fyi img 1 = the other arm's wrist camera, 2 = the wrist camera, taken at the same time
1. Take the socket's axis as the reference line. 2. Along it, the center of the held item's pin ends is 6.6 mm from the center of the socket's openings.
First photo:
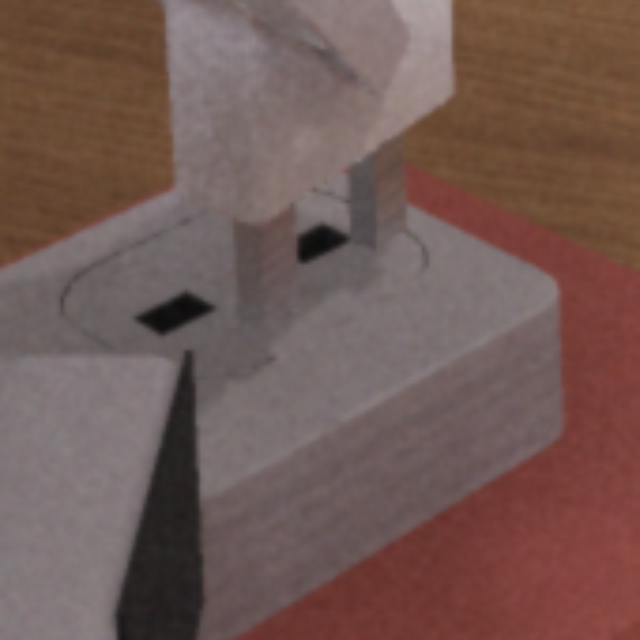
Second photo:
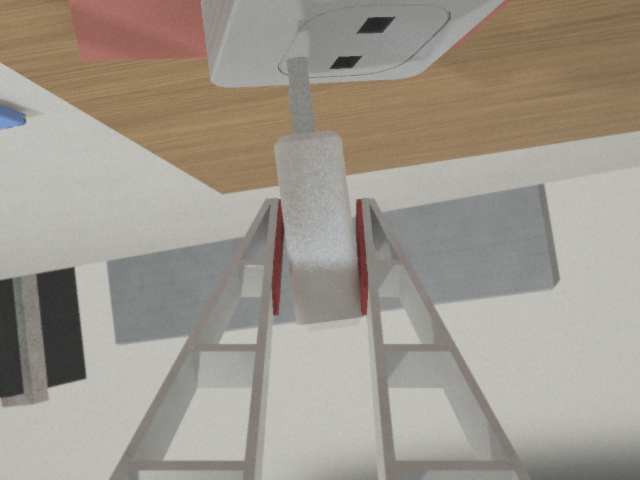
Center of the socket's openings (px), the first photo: (245, 277)
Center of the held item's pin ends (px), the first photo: (325, 276)
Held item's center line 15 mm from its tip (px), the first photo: (321, 162)
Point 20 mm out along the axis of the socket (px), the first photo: (232, 134)
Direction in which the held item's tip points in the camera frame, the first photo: [0.01, 0.94, 0.35]
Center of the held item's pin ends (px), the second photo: (296, 76)
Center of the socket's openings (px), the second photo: (359, 45)
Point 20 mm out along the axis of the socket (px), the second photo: (372, 130)
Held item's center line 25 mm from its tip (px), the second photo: (310, 187)
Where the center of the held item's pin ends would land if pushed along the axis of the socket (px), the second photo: (292, 47)
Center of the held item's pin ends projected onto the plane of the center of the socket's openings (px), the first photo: (329, 324)
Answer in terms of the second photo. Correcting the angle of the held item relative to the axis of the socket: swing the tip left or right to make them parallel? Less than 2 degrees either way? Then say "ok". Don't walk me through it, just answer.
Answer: ok
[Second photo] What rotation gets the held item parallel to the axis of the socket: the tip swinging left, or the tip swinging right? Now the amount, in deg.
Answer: Left, 0.7 degrees
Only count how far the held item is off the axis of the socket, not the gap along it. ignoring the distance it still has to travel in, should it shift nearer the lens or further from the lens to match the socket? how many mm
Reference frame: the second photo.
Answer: further from the lens, 5.1 mm
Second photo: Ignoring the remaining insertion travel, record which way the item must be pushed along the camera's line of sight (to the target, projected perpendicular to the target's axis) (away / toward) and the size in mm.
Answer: Away, 5.1 mm
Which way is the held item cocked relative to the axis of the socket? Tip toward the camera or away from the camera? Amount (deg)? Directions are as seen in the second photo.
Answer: Toward, 2.5 degrees
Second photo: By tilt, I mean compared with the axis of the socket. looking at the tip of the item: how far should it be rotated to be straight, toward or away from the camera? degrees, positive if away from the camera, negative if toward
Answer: +2.5°
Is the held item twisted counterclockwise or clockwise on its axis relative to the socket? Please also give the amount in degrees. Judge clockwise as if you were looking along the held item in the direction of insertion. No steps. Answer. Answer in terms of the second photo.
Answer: Counterclockwise, 13.7 degrees
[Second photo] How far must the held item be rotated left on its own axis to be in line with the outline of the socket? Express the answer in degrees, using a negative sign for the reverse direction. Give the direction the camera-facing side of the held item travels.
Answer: -13.7
